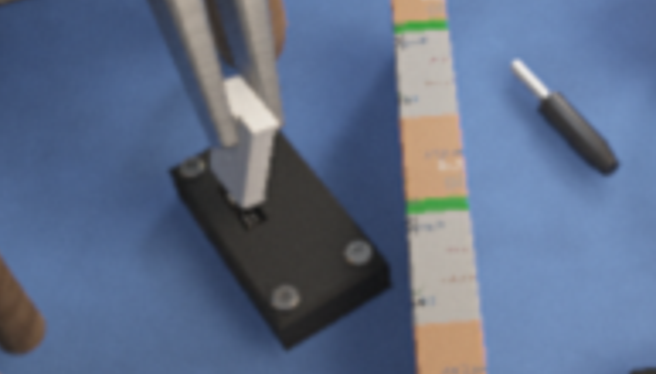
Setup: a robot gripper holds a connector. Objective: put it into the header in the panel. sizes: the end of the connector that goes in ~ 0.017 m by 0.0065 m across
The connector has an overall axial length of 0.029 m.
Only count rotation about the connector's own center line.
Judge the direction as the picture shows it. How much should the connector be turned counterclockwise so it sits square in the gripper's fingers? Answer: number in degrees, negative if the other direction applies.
0.0
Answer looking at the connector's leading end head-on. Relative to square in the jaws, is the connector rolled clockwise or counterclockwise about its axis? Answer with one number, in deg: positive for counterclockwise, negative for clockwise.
0.0
